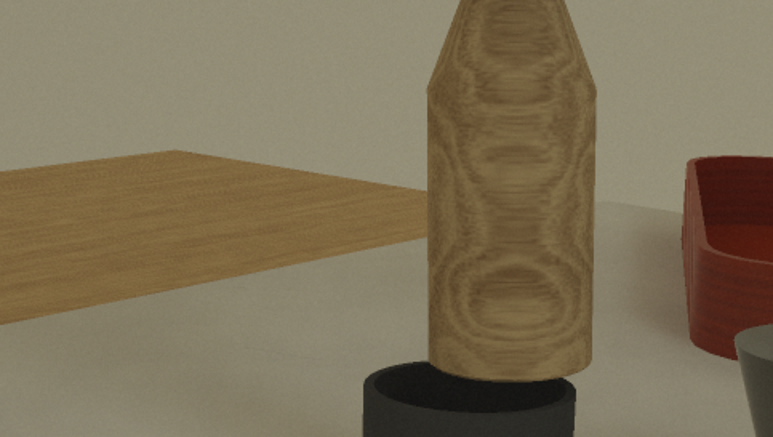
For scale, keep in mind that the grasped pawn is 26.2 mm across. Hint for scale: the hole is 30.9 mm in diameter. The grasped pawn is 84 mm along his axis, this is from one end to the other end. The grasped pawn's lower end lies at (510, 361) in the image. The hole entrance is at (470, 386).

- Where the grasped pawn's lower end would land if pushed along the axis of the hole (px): (508, 386)
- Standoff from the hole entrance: 4 mm
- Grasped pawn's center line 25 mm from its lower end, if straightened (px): (517, 207)
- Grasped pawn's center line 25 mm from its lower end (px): (511, 207)

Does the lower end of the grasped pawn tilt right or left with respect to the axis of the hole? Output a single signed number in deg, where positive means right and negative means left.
2
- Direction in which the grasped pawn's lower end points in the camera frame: [-0.01, 0.96, 0.26]

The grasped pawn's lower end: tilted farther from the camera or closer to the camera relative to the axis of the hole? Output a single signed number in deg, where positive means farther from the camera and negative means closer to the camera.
0

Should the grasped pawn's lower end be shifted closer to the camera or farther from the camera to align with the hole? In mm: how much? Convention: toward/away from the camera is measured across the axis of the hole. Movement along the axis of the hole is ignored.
1 mm closer
